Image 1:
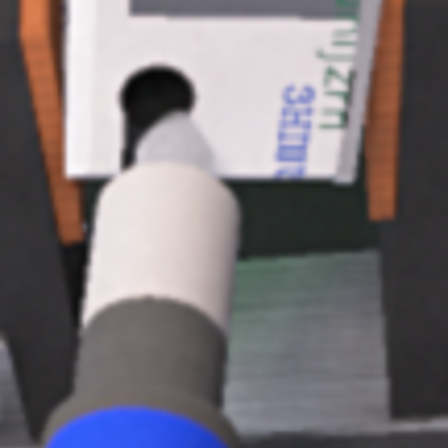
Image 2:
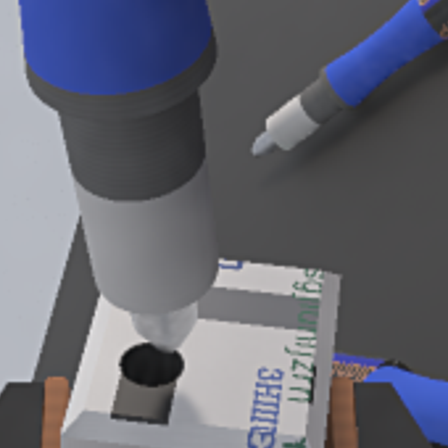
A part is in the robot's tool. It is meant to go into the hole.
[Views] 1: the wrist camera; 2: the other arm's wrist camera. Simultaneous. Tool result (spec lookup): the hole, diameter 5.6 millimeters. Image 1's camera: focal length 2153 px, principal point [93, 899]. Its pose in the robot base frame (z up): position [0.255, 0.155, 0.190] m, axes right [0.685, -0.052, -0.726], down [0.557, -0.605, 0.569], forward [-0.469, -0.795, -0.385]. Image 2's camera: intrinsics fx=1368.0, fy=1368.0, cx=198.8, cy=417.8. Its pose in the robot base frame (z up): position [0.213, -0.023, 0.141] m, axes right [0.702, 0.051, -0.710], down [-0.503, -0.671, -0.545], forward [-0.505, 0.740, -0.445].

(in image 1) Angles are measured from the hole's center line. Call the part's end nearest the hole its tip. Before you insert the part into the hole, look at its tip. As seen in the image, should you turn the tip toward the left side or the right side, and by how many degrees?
The left side, 7.2 degrees

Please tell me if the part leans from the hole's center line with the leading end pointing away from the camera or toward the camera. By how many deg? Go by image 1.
toward, 6.4°

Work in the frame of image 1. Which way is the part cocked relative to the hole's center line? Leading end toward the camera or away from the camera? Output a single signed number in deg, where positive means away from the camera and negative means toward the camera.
-6.4
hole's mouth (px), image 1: [157, 98]
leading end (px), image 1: [178, 125]
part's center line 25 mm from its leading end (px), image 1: [148, 399]
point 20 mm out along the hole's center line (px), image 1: [167, 284]
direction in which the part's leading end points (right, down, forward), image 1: [0.10, -0.89, 0.45]
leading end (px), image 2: [169, 341]
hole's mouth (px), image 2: [151, 364]
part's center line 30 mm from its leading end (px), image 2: [119, 46]
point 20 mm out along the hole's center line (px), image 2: [154, 171]
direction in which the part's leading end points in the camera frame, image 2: [0.09, 0.61, 0.78]
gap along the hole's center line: 2.9 mm
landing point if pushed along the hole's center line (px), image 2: [168, 366]
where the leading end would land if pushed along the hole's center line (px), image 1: [177, 99]

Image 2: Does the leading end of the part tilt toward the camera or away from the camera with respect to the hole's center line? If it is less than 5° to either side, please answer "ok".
away

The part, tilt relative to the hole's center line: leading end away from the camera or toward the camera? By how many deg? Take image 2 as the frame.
away, 6.2°

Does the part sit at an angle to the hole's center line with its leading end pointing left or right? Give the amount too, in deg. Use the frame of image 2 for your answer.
right, 7.4°

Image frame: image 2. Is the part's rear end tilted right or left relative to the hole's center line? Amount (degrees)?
left, 7.4°
